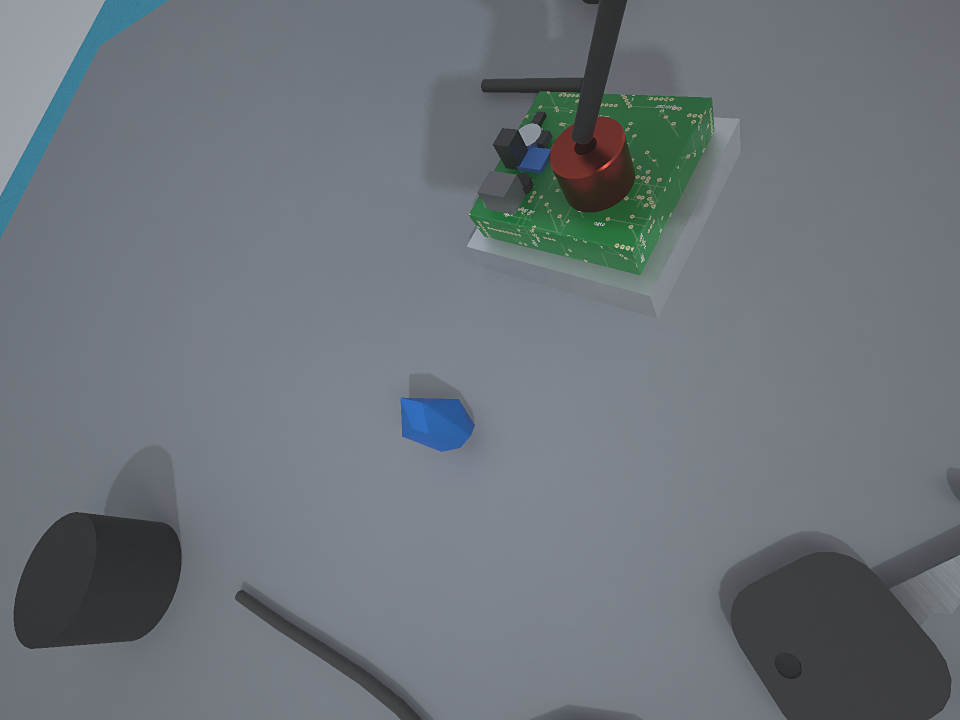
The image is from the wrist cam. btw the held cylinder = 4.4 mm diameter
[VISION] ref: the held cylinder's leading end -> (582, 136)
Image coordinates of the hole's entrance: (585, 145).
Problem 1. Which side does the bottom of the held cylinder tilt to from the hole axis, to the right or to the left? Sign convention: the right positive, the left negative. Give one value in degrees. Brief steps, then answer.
Bottom at (582, 136)
20 mm back along its center line: (603, 44)
If it were straight, that would be at (552, 56)
The difference has a component of 52.9 px to the right
At about 6.05 px/mm, that's 52.9 / 6.05 = 8.7 mm
Its tail end leans asin(8.7 / 20) = 26° that way, so its bottom points to the left
Answer: -26
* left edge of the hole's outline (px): (574, 151)
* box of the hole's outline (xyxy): [574, 136, 596, 155]
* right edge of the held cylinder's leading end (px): (592, 135)
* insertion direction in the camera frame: [0.44, 0.37, 0.82]
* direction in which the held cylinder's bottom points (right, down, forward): [0.00, 0.43, 0.90]
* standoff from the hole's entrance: 2.5 mm
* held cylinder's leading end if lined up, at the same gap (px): (582, 137)
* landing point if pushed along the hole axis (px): (585, 145)
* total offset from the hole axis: 0.2 mm
